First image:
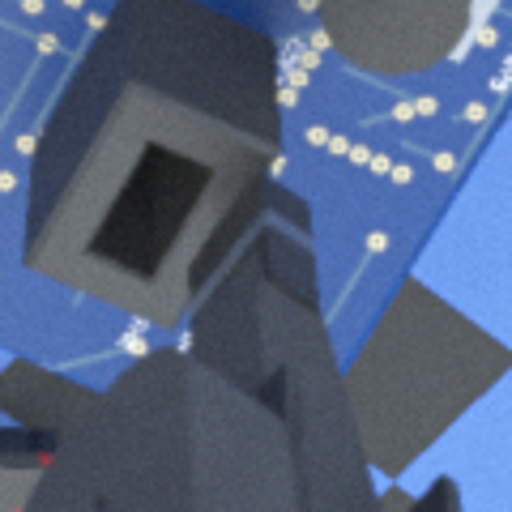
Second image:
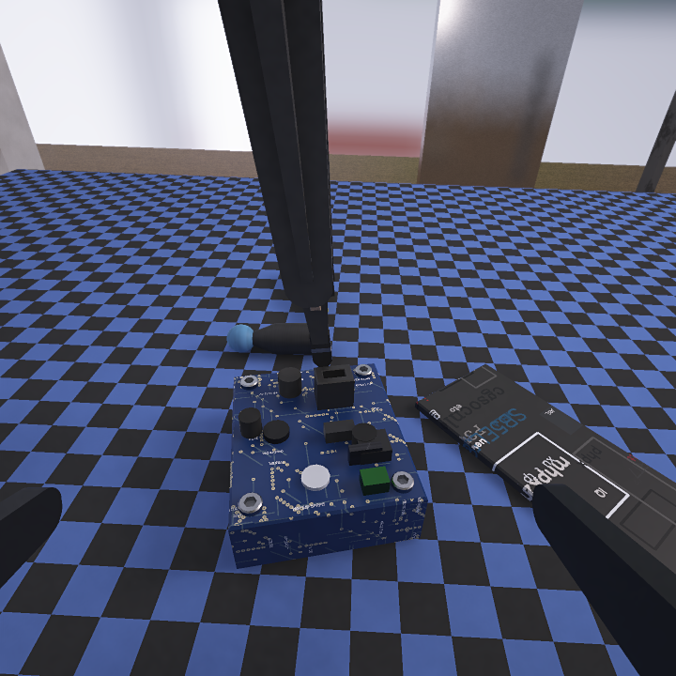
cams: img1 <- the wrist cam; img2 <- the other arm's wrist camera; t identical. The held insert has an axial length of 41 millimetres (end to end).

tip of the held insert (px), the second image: (323, 365)
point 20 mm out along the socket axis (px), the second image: (334, 319)
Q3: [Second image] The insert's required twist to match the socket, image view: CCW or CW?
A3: CCW
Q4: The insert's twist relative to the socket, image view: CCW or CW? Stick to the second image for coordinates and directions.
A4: CW
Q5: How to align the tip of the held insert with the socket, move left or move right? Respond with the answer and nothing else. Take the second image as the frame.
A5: right
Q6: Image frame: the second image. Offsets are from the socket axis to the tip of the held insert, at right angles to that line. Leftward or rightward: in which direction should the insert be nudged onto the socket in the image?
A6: Rightward
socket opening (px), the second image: (333, 373)
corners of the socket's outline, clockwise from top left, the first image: (150, 142), (216, 172), (151, 280), (86, 251)
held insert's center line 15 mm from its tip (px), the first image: (256, 365)
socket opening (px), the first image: (151, 212)
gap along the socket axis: 0.5 mm
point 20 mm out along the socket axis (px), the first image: (147, 478)
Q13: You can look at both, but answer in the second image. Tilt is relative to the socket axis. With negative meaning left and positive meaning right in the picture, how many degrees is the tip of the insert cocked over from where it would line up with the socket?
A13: 5.2°
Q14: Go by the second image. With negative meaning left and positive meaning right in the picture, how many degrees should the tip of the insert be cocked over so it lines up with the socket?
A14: -5.2°
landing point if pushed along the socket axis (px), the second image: (323, 366)
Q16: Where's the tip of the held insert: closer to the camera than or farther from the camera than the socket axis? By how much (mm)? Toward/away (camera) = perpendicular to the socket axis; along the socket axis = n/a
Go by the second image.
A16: farther, 3.4 mm
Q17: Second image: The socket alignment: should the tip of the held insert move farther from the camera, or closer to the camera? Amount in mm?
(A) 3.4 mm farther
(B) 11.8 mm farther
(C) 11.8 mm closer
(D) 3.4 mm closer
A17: D
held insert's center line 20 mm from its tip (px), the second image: (316, 314)
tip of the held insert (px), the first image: (247, 206)
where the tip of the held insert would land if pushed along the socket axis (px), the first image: (247, 200)
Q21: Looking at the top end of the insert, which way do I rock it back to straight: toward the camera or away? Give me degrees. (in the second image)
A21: Away from the camera, 3.7°
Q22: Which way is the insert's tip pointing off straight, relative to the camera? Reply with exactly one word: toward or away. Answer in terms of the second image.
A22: away
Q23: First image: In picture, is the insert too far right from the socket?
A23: Yes
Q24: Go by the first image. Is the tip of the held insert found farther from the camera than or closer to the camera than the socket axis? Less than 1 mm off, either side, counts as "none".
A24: none
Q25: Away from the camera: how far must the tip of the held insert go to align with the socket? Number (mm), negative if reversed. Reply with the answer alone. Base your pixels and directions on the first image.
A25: 0.6
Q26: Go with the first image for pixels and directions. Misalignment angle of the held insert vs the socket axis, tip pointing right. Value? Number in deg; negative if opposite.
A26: -0.2
